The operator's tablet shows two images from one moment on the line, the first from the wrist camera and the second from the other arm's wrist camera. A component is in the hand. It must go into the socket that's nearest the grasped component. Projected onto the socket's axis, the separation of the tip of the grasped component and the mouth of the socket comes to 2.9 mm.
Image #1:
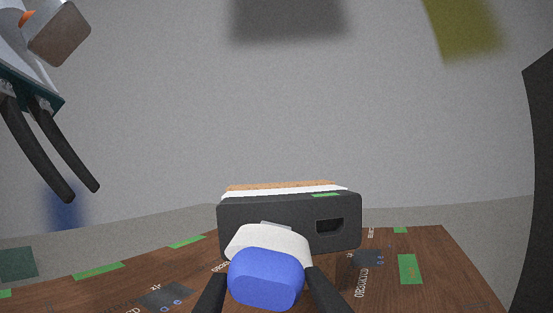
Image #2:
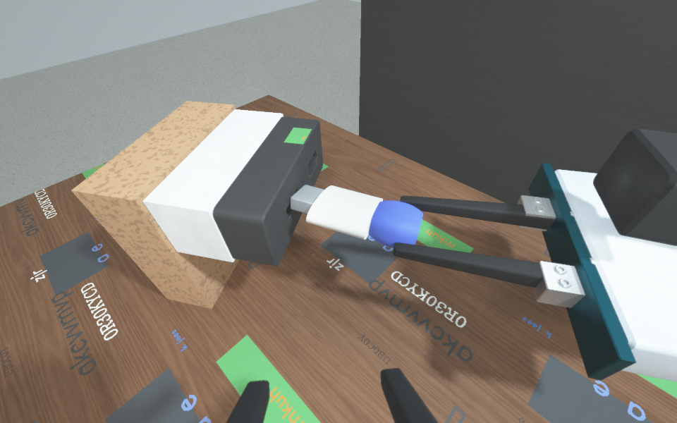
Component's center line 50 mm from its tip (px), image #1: (269, 258)
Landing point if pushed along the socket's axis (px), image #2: (294, 195)
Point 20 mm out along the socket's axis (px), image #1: (272, 241)
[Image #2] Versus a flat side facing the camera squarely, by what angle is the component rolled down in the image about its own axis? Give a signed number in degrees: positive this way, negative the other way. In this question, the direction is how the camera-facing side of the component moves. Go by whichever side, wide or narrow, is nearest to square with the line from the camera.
31.4
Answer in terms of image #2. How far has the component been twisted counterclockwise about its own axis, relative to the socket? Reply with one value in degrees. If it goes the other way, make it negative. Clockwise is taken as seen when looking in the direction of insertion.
-15.7
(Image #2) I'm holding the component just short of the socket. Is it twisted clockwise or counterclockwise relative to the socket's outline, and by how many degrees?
Clockwise, 15.7 degrees.
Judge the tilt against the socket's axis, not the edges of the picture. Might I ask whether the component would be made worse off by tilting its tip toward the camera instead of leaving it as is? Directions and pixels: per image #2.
No
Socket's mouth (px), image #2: (293, 203)
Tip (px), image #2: (298, 196)
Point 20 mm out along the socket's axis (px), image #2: (320, 207)
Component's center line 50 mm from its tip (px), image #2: (367, 215)
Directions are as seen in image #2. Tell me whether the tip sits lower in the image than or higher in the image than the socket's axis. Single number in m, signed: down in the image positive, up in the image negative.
-0.0053
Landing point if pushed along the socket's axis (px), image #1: (275, 227)
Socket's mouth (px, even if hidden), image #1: (270, 233)
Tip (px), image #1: (275, 228)
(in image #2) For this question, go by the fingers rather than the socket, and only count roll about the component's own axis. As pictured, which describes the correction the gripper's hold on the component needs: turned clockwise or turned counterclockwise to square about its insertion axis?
It needs to be turned counterclockwise.
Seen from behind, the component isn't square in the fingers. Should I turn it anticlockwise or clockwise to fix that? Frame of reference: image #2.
anticlockwise
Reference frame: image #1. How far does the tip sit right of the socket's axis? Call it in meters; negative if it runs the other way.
0.0040
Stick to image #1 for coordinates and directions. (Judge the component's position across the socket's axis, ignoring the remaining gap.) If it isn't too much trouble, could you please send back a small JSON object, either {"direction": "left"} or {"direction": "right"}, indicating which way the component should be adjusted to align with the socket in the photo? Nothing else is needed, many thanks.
{"direction": "left"}
